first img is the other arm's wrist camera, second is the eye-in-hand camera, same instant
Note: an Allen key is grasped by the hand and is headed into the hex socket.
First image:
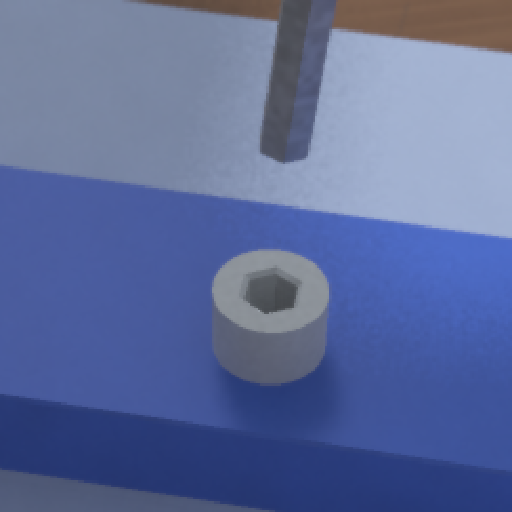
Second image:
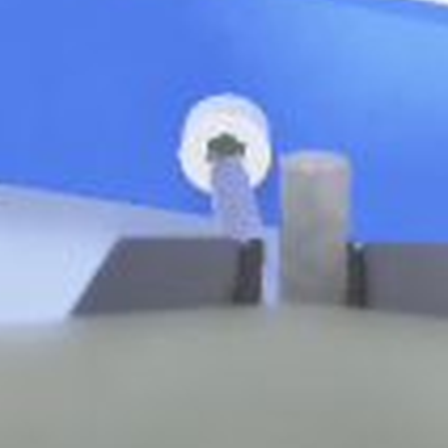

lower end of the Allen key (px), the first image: [283, 149]
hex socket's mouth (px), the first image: [271, 290]
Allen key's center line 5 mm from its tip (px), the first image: [293, 91]
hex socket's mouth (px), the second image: [225, 154]
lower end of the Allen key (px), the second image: [227, 178]
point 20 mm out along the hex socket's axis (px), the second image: [218, 234]
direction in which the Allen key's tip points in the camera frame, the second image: [-0.08, -0.50, 0.86]
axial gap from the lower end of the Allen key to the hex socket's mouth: 11.9 mm
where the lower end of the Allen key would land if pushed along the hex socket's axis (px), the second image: [230, 134]
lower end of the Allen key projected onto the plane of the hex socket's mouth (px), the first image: [278, 270]

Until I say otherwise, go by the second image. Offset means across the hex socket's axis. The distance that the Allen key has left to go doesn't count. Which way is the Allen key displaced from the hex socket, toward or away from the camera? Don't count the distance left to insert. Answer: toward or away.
toward

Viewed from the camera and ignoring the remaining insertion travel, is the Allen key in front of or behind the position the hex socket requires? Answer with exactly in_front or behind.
in_front

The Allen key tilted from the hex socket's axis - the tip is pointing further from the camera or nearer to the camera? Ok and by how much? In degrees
further, 4°

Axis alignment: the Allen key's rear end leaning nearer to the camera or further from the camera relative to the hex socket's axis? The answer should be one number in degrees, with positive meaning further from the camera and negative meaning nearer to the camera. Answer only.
-4

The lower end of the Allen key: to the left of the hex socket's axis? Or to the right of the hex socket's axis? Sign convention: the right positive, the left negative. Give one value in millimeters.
0.4

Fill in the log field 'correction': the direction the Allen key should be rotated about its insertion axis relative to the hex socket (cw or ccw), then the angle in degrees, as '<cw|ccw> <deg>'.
cw 10

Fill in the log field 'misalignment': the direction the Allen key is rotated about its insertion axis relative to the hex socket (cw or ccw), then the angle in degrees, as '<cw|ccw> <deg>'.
ccw 10

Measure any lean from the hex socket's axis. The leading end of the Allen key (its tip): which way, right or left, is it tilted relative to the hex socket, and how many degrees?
Left, 6°

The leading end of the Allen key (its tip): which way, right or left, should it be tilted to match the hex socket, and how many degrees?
Right, 6°
